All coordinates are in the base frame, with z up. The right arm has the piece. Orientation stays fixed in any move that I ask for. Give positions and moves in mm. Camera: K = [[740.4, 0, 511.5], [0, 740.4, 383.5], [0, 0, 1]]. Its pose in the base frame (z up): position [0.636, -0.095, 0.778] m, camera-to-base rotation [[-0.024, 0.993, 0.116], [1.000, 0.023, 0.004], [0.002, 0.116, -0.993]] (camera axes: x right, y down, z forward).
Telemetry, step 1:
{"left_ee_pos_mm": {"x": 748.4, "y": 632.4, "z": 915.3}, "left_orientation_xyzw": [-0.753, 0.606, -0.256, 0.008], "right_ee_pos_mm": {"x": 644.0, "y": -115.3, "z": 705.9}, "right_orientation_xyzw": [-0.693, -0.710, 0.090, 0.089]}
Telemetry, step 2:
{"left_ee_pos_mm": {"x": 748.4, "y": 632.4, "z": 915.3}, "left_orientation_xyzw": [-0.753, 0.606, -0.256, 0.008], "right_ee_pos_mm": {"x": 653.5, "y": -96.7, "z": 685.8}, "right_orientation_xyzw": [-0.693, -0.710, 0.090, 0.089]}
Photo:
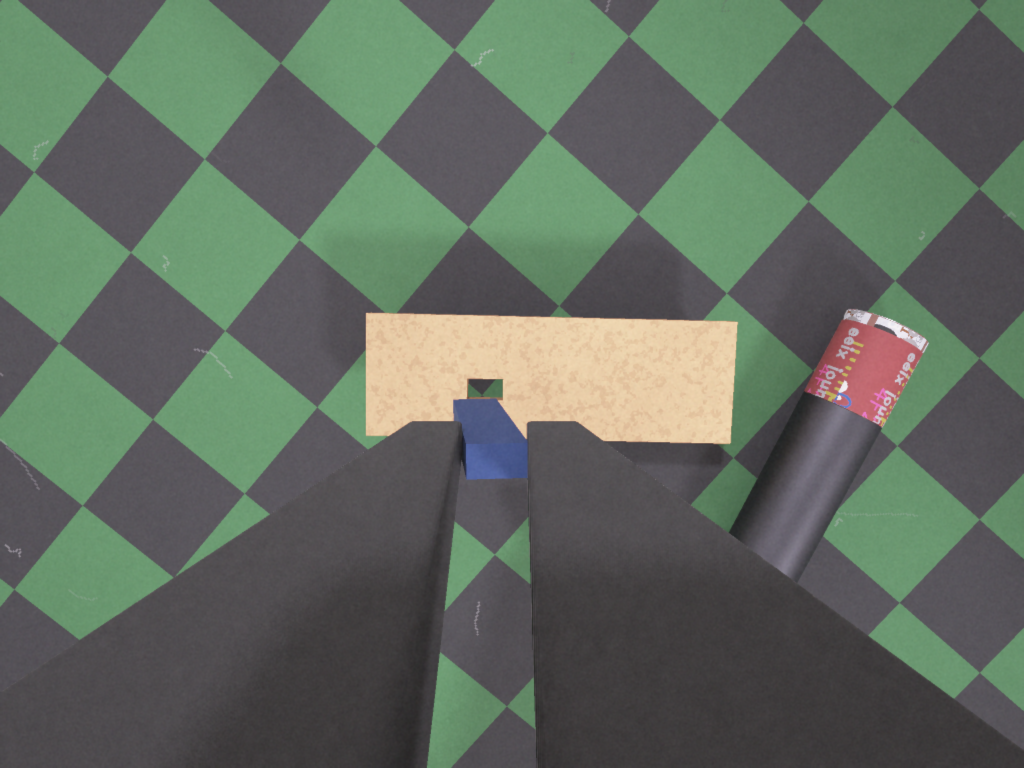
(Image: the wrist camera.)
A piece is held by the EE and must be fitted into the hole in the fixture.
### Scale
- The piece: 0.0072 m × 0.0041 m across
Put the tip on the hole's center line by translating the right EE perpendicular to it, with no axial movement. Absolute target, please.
{"x": 654.3, "y": -96.2, "z": 685.8}

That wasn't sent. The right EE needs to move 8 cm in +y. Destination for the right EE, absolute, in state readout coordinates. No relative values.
{"x": 653.5, "y": -16.7, "z": 685.8}
